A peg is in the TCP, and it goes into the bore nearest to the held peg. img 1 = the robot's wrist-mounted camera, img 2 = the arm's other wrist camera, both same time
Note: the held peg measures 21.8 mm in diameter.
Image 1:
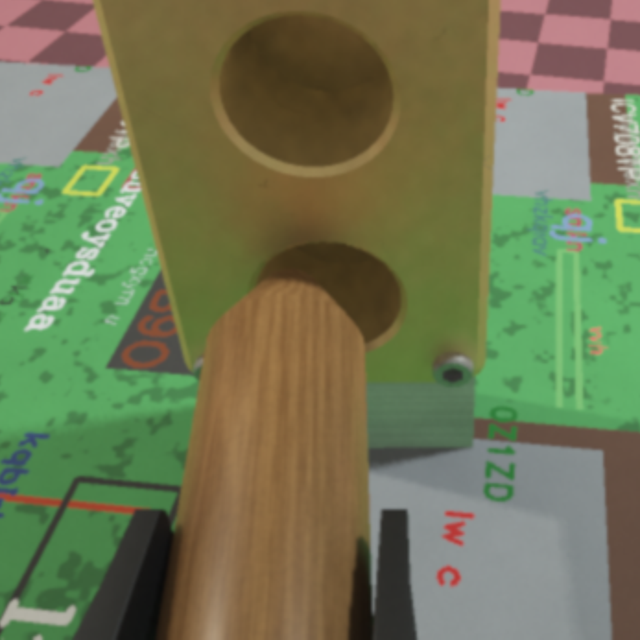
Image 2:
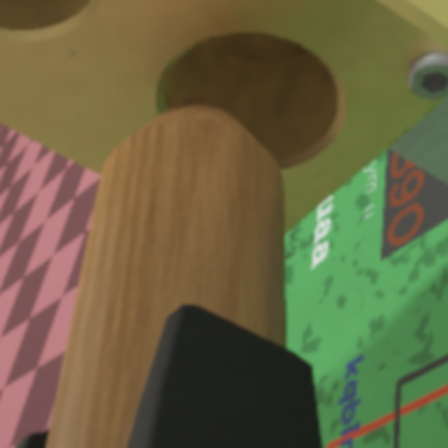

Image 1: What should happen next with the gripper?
Swing the peg's back end 5° left, pivoting on its leading end. Move the peg 6 mm right and 3 mm away from the camera. Then slide it straight in.
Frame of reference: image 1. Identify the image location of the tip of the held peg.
(290, 288)
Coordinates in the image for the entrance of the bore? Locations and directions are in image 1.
(327, 302)
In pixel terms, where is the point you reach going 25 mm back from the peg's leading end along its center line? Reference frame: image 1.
(281, 421)
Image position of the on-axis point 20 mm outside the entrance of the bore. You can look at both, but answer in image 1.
(313, 403)
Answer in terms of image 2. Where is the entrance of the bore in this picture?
(251, 105)
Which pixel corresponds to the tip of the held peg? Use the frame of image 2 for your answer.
(198, 120)
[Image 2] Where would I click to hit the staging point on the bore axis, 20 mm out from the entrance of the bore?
(238, 224)
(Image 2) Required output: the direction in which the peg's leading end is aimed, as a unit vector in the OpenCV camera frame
[-0.06, -0.54, 0.84]
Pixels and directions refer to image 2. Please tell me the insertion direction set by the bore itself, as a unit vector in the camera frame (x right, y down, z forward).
[0.00, -0.59, 0.80]
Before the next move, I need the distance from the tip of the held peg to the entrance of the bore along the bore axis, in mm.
2
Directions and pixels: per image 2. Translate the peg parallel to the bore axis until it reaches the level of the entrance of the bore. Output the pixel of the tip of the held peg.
(200, 111)
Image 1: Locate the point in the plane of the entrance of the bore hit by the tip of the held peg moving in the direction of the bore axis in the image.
(291, 281)
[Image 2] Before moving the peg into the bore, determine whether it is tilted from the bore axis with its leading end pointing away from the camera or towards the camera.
away
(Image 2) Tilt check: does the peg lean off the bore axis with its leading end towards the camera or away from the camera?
away
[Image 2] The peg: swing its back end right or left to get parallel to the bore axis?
left
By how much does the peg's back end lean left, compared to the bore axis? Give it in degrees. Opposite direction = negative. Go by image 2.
-3
